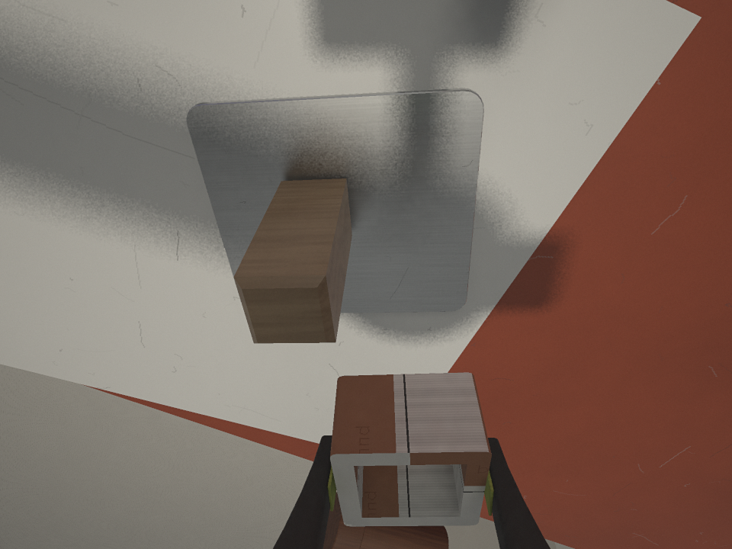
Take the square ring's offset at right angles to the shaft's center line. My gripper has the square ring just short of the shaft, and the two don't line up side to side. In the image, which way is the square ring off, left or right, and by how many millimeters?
Right, 32.4 mm
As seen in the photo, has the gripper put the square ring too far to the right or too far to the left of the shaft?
It has put it too far to the right.
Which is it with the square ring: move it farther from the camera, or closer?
Move it closer to the camera, 22.9 mm.
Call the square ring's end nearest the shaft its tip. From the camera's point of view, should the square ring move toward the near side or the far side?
Toward the near side.
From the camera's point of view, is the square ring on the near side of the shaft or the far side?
The far side.
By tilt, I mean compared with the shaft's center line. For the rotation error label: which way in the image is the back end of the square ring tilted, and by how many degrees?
Right, 2°
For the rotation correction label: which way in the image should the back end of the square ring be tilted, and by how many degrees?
Left, 2°
